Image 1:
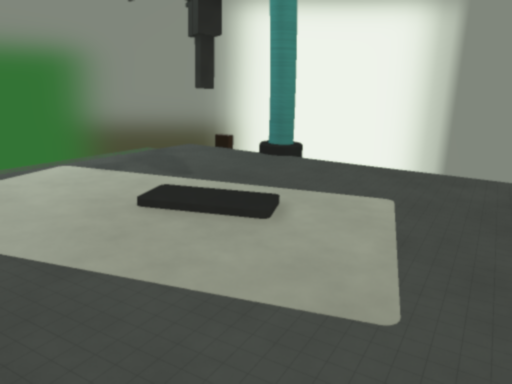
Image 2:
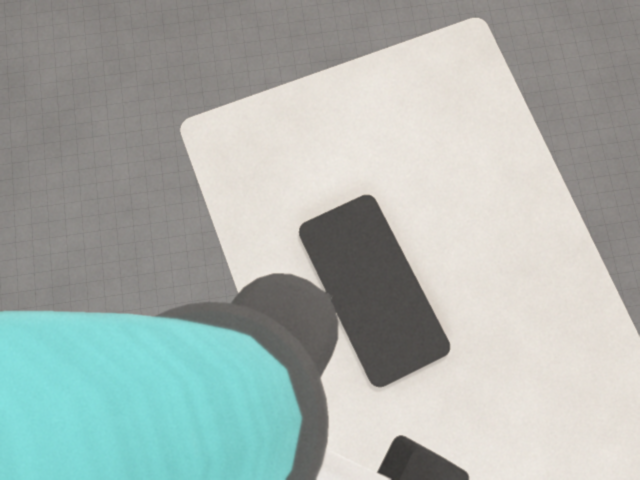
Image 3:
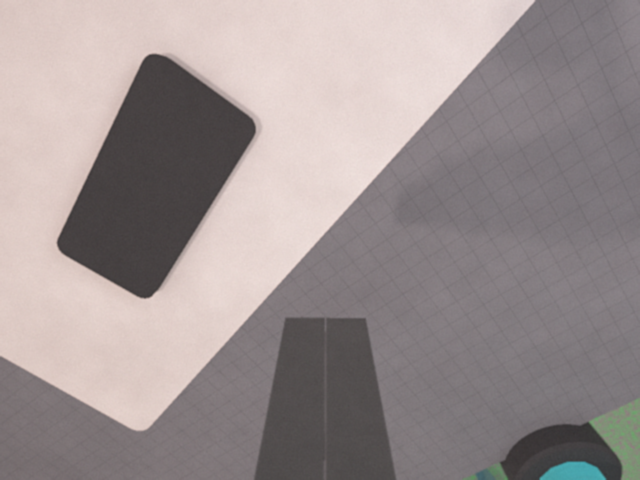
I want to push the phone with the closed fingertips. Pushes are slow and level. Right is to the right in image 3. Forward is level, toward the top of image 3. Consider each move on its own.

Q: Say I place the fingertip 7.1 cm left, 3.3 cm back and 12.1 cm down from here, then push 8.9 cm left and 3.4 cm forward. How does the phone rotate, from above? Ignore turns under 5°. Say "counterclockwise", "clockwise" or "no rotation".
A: clockwise

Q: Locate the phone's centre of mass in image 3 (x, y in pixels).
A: (152, 189)

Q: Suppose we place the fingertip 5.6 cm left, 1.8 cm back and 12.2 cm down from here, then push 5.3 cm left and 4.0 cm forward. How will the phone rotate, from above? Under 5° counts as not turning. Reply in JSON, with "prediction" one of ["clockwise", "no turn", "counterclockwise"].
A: {"prediction": "no turn"}

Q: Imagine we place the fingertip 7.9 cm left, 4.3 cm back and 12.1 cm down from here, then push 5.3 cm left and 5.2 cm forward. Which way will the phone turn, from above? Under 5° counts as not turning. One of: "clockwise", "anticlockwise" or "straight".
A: clockwise

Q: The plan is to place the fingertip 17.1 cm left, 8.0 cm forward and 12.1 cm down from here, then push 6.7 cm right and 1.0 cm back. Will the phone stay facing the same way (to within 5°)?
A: No

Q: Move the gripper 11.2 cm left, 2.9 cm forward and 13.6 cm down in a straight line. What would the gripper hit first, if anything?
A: The phone
